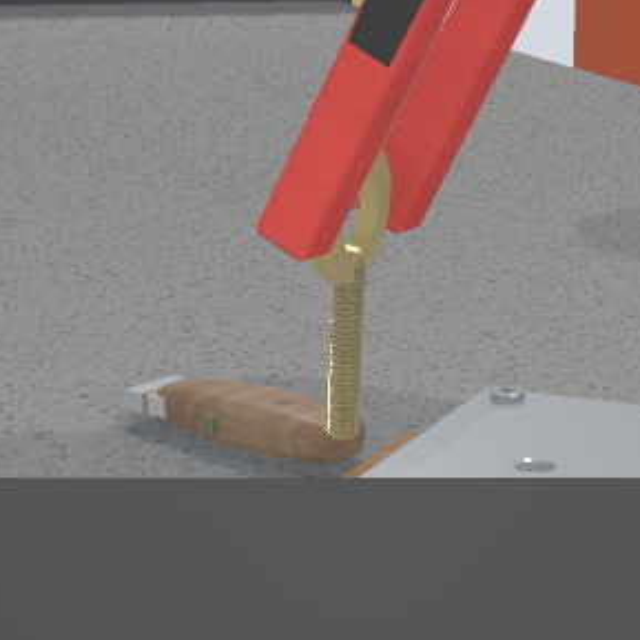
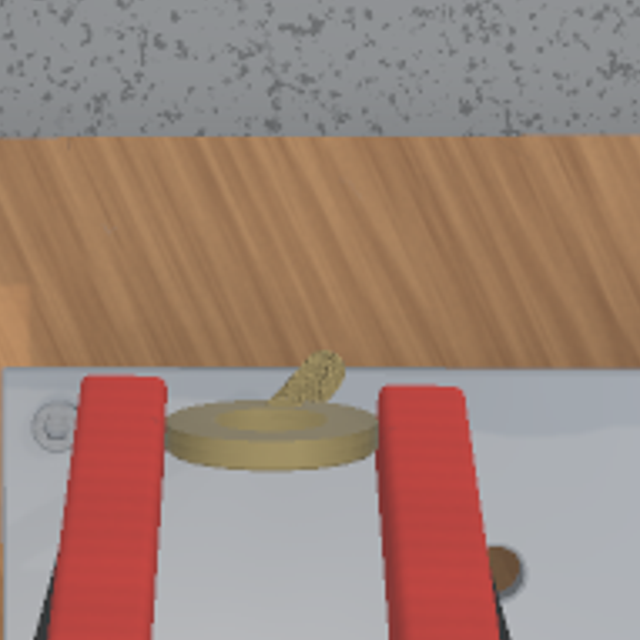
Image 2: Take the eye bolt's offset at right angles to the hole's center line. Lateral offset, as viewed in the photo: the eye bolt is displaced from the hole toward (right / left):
Left
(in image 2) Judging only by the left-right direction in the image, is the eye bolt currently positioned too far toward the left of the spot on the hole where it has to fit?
Yes
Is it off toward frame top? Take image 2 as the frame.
Yes
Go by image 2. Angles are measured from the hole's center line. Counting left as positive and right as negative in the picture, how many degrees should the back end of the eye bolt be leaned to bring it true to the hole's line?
-8°
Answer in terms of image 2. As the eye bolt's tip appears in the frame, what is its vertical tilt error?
Tip tilted up
